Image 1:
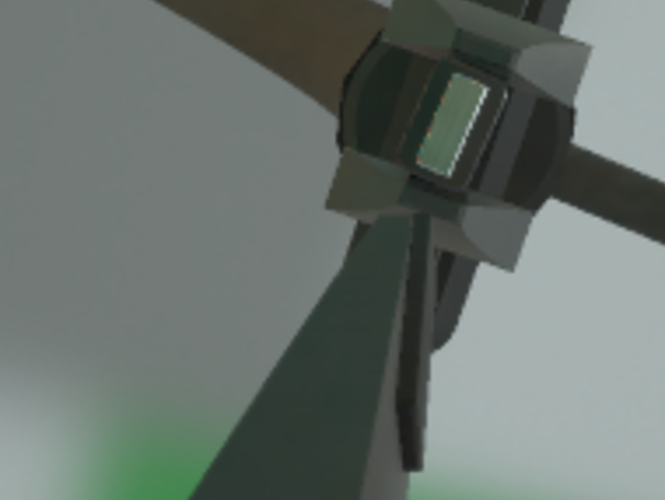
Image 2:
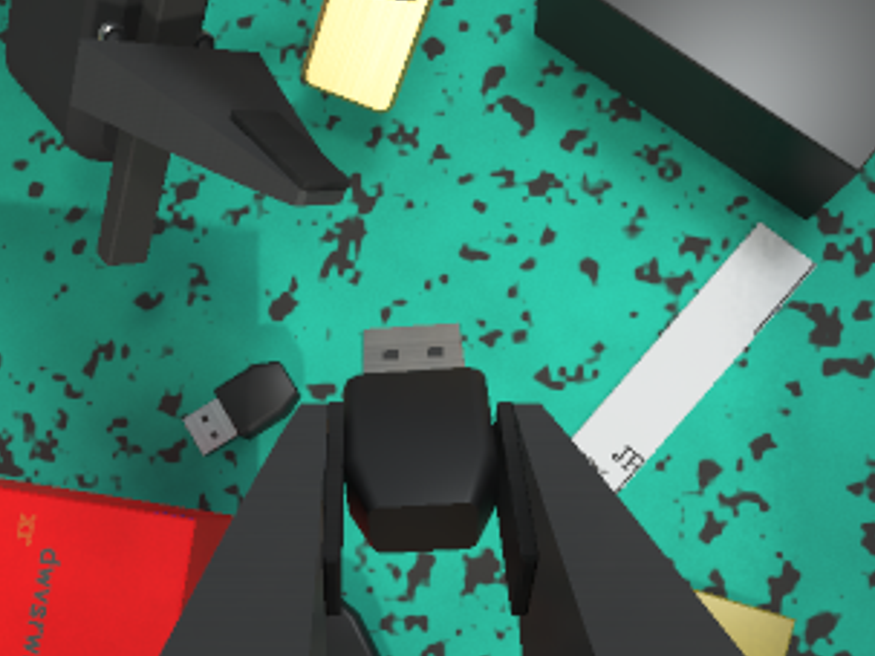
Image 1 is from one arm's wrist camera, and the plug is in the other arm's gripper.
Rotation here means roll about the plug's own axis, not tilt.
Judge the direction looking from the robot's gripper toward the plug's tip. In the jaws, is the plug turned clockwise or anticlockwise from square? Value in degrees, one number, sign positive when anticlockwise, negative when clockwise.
5
